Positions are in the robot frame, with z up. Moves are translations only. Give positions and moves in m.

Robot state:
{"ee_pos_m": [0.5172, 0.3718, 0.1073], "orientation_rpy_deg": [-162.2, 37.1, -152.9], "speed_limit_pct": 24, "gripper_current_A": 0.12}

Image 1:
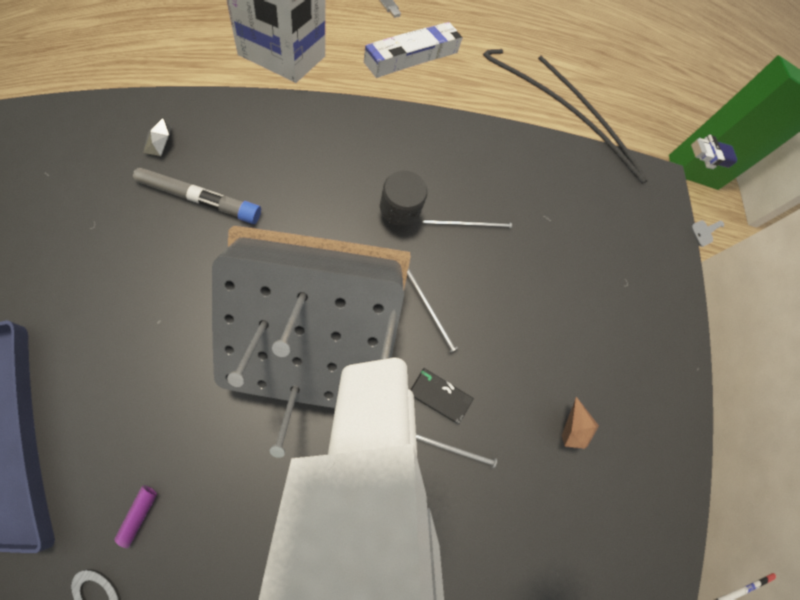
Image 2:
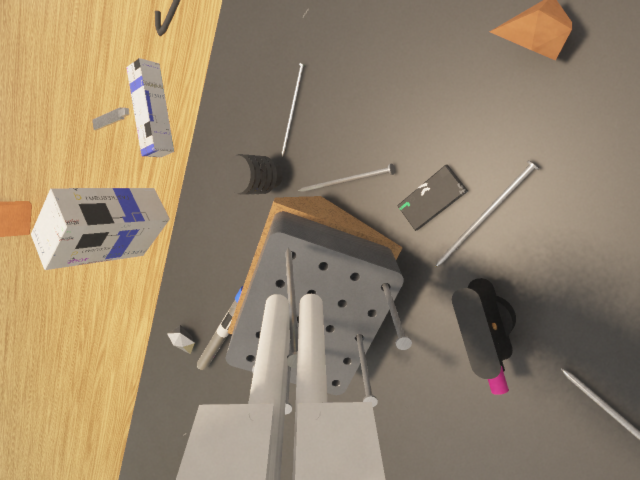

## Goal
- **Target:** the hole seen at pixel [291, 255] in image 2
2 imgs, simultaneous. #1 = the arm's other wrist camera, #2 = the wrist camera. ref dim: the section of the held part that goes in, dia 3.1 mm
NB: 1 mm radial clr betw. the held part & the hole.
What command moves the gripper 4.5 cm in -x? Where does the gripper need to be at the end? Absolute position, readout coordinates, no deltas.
[0.4722, 0.3718, 0.1073]
